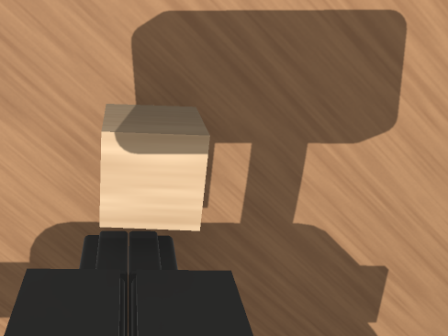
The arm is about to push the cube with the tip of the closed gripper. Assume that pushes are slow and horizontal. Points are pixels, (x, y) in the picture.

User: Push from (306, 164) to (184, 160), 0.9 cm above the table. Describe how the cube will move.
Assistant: It slides along with almost no turn.
